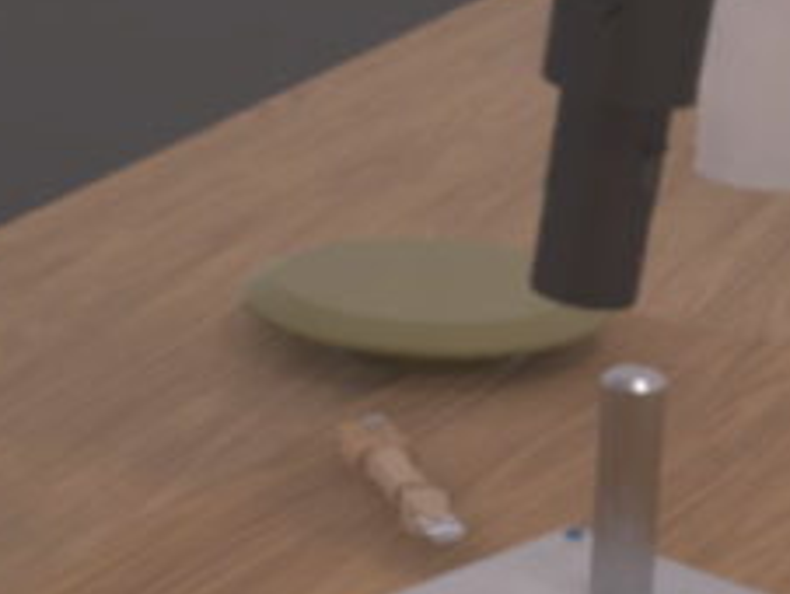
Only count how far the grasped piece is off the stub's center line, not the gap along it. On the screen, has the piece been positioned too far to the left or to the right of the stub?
It has been positioned too far to the left.
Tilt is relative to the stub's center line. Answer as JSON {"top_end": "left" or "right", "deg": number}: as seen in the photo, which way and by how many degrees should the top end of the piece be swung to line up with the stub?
{"top_end": "left", "deg": 6.5}
